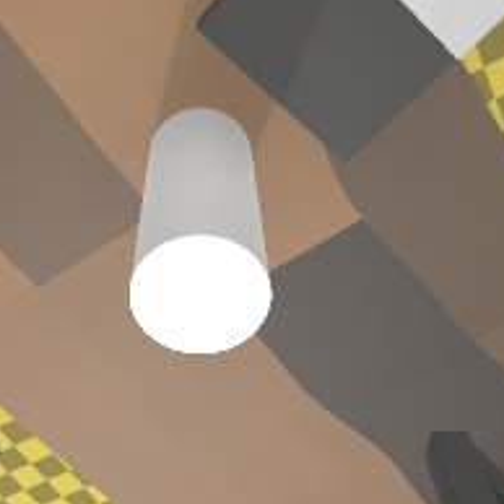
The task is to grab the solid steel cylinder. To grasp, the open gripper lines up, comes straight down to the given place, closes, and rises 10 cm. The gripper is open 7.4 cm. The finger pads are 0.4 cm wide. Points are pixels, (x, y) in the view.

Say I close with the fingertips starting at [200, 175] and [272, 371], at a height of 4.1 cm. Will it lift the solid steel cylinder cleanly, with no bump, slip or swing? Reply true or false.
false
